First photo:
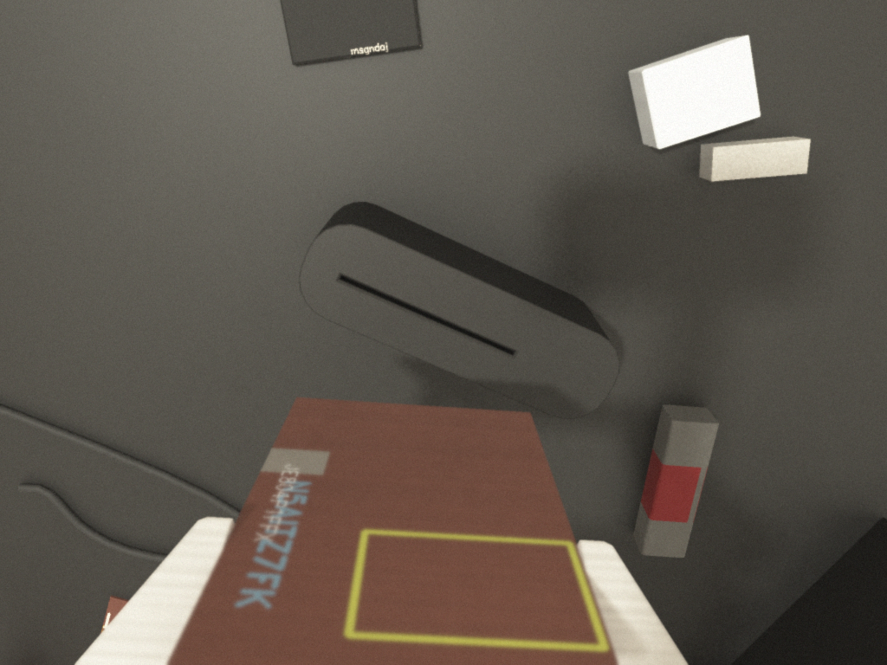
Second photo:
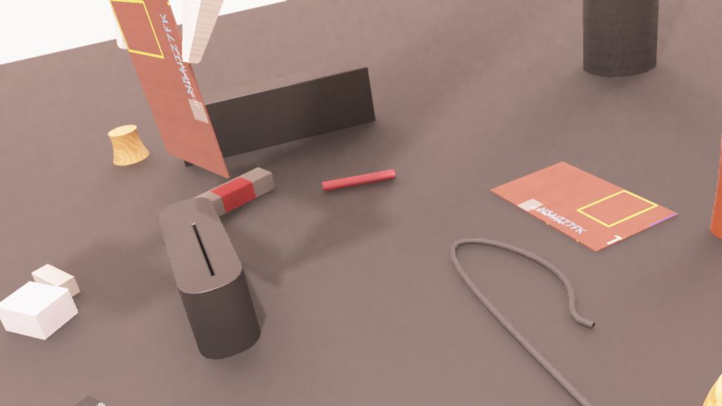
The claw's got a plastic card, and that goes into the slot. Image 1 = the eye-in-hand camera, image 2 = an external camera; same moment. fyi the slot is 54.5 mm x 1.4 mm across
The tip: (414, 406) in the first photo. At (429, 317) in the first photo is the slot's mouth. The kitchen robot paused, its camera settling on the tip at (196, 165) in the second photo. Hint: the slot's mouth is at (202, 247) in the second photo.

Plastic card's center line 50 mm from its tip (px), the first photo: (407, 532)
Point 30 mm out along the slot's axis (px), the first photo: (427, 358)
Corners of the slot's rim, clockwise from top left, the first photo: (343, 277), (512, 351), (510, 355), (342, 281)
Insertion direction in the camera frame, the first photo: [-0.01, -0.35, 0.94]
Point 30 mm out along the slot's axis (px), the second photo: (185, 190)
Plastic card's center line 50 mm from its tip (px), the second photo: (157, 57)
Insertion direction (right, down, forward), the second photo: [0.16, 0.87, 0.46]
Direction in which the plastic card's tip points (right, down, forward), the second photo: [0.21, 0.85, 0.49]
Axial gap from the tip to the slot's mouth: 40.0 mm
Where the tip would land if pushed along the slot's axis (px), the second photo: (219, 241)
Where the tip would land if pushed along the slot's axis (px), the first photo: (419, 342)
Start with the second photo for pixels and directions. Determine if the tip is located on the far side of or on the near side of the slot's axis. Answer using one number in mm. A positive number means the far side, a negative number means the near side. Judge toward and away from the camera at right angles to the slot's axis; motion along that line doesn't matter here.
+1.0
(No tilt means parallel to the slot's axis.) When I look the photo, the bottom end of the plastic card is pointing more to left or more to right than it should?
right
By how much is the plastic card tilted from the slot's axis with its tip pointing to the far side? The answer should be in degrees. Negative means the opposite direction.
+1
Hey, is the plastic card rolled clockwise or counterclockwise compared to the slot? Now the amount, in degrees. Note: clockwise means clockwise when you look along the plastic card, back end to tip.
Counterclockwise, 21 deg
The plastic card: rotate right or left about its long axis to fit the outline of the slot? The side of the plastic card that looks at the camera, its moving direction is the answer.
Left
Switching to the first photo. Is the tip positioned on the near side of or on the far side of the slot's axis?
Far side
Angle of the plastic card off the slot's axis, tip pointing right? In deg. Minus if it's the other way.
-1
